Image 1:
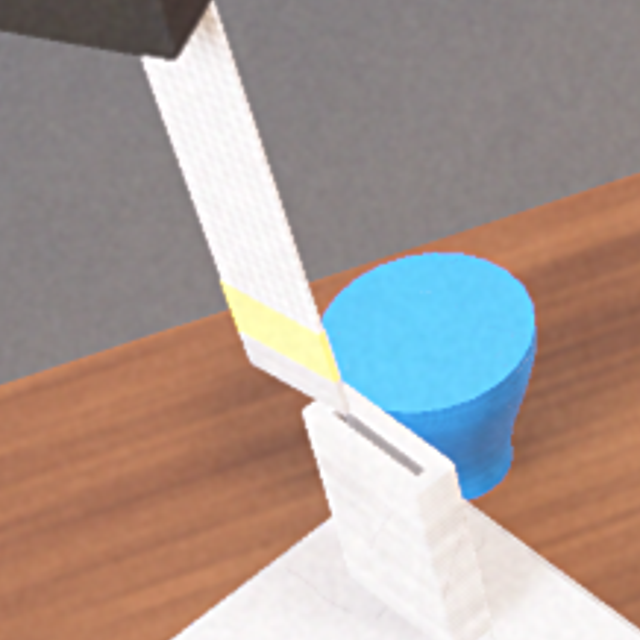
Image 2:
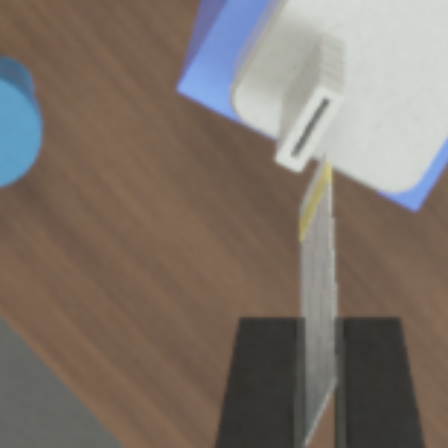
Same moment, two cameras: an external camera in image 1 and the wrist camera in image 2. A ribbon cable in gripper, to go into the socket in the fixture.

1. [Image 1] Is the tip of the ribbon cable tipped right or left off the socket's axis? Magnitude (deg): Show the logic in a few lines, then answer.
Tip at (300, 386)
30 mm back along its center line: (210, 127)
If it were straight, that would be at (223, 116)
The difference has a component of 15.4 px left
At about 13.74 px/mm, that's 15.4 / 13.74 = 1.1 mm
Its tail end leans asin(1.1 / 30) = 2° that way, so its tip points right
Answer: right, 2 degrees
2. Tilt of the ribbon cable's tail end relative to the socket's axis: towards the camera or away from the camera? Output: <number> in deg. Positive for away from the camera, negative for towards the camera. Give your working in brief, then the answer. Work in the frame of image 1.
If it were straight, the ribbon cable would be seen about 44° from end-on
It's seen about 43° from end-on
Its tail end leans 44 - 43 = 1° towards the camera, so its tip points away from the camera
Answer: -1
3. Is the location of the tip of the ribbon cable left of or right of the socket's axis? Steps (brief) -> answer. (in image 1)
Tip at (300, 386), socket at (377, 438)
Gap along the axis ≈ 6.4 mm
Pushed straight in, it lands at (315, 437)
Its miss has a component of 60.0 px left
Scale that way ≈ 12.31 px/mm
Offset = 60.0 / 12.31 = 4.9 mm
Answer: left
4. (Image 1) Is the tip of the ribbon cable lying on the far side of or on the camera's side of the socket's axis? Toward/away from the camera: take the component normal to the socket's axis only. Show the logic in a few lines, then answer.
Image 1: tip at (300, 386), socket at (377, 438)
Image 2: tip at (314, 179), socket at (309, 129)
Let g be the gap along the axis, d the offset away from image 1's camera, and s the offset to the right in image 1
s ≈ -4.9 mm
In image 1 it looks 5.7 mm out along the axis: 0.68 g + 0.73 d + 0.01 s = 5.7
In image 2 it looks 1.4 mm across the axis (right is positive): -0.8 d - 0.59 s = 1.4
Solving: g = 6.5 mm, d = 1.9 mm
Answer: far side
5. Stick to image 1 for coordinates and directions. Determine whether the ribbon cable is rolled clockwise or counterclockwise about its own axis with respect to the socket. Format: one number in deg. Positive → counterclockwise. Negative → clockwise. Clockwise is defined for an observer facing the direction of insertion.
7
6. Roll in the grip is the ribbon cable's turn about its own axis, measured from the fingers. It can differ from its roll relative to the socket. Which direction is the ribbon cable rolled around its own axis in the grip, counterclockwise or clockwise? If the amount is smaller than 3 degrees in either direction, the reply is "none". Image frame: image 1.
clockwise
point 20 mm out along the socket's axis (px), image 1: (333, 269)
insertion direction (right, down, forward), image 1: [0.04, 0.68, 0.74]
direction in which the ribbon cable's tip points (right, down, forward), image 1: [0.06, 0.65, 0.76]
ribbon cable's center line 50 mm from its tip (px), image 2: (319, 373)
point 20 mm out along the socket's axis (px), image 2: (304, 190)
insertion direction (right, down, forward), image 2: [0.03, -0.32, 0.95]
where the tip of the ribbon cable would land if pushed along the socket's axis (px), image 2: (316, 160)
